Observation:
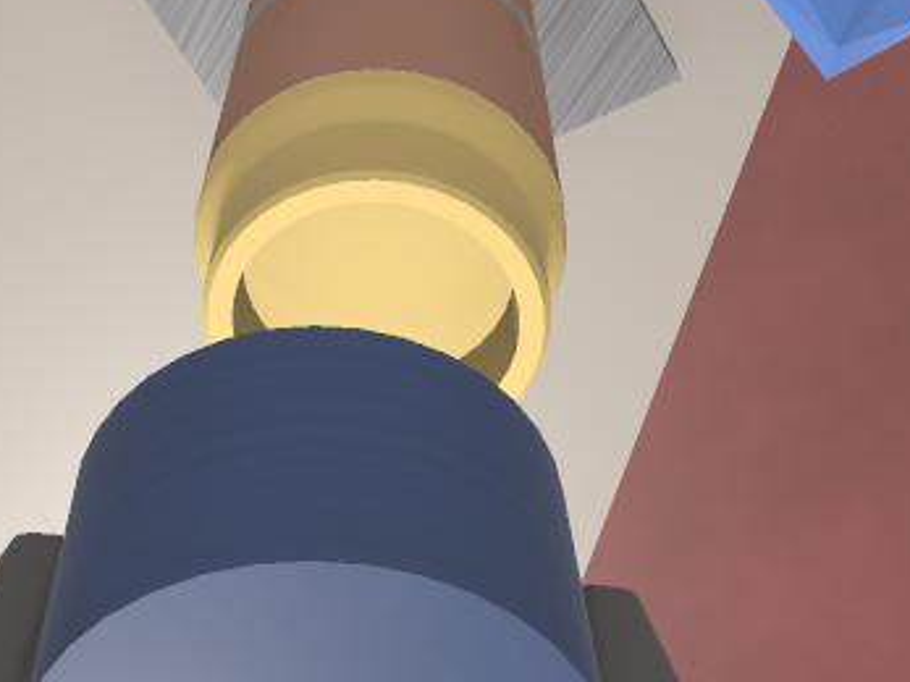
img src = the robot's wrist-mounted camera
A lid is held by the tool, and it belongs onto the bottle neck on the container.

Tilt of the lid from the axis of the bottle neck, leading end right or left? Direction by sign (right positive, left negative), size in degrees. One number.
-3
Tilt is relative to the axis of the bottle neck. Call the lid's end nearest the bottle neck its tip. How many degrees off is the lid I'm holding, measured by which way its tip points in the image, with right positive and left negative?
-3°
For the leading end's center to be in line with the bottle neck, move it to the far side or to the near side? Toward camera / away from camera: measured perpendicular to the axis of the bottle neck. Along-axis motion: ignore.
Far side
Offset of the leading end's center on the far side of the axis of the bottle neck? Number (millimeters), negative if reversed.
-7.5
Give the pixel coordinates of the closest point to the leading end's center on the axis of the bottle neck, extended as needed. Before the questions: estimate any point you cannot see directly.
(362, 583)
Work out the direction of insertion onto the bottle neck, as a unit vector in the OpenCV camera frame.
[0.06, -0.44, 0.90]
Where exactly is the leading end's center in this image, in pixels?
(318, 524)
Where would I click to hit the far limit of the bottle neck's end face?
(365, 456)
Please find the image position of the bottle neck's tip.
(375, 325)
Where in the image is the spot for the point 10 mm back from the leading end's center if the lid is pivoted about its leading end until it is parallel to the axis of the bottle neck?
(311, 601)
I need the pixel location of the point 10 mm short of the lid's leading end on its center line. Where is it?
(317, 602)
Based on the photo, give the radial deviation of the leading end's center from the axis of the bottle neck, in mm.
8.9
